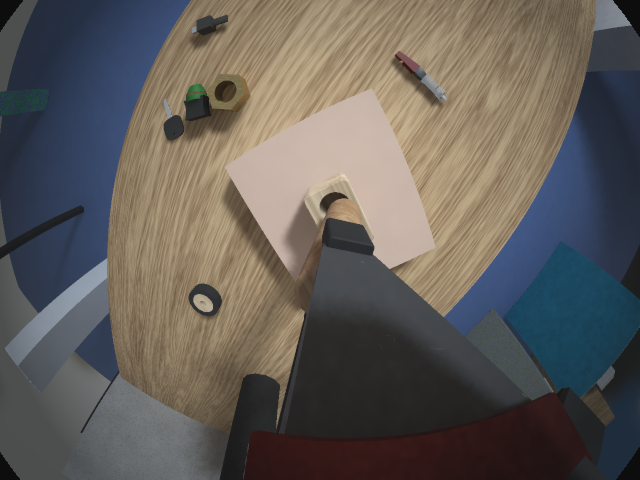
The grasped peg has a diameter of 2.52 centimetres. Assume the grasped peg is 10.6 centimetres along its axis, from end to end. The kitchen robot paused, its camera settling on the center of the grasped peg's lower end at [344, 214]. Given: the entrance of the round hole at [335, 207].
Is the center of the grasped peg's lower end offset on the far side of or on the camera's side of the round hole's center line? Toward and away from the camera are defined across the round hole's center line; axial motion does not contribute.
far side
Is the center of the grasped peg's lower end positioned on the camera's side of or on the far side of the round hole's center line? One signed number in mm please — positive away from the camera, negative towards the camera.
2.9
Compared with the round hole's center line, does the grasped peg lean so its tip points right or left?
right
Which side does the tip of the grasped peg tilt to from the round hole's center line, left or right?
right
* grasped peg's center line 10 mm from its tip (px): [343, 218]
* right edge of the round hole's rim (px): [351, 204]
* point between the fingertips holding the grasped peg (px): [332, 269]
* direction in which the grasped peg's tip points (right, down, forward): [0.15, -0.38, 0.91]
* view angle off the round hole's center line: 16 degrees
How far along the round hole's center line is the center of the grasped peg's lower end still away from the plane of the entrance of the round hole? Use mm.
Unclear at this size: about 7 to 27 mm. A closer look would help.
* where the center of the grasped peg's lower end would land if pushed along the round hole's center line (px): [343, 209]
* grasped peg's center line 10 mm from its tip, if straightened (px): [345, 218]
